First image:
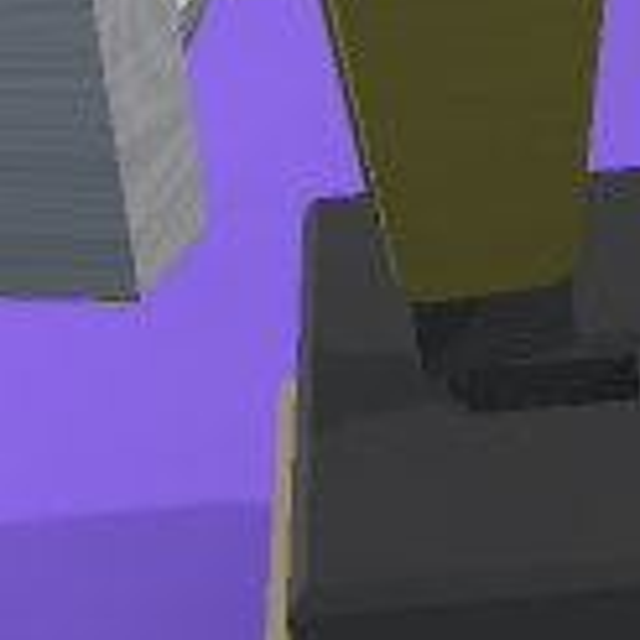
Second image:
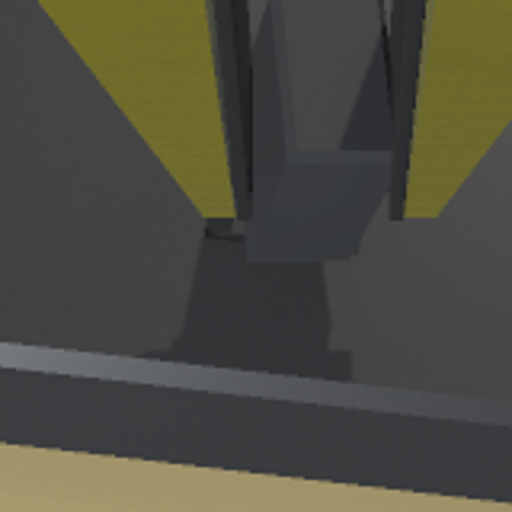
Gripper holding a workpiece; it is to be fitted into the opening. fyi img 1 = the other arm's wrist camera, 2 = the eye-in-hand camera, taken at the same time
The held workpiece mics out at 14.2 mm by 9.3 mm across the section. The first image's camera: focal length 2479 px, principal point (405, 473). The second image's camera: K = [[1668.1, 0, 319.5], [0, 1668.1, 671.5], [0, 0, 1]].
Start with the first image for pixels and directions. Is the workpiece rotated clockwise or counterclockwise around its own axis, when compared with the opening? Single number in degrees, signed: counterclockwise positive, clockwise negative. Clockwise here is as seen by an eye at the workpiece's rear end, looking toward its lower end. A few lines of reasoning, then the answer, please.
Across its lower end, its midline runs from (415, 356) to (551, 323)
Matched to the opening, that would run from (413, 346) to (555, 332)
So it's rolled about 13° counterclockwise
So: 13
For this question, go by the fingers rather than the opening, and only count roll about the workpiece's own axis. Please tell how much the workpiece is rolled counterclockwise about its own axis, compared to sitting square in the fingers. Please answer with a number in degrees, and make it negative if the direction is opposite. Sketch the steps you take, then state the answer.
Across its lower end, its midline runs from (415, 356) to (551, 323)
Square in the fingers, that would run from (414, 351) to (553, 327)
So it's rolled about 6° counterclockwise
So: 6
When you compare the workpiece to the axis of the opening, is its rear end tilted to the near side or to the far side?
Near side
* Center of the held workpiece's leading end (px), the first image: (484, 339)
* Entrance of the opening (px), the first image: (554, 371)
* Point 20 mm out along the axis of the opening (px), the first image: (538, 163)
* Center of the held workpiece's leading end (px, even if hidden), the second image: (289, 190)
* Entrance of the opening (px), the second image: (294, 151)
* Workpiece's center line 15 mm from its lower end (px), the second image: (323, 109)
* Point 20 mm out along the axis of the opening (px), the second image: (290, 28)
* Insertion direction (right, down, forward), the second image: [0.00, 0.20, 0.98]
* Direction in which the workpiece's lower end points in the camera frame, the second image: [-0.20, 0.16, 0.97]
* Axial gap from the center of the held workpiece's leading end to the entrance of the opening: 4.0 mm
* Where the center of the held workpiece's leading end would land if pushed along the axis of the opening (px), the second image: (289, 211)
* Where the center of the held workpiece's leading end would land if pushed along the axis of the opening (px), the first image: (487, 379)
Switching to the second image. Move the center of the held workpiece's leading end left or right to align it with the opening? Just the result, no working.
Right
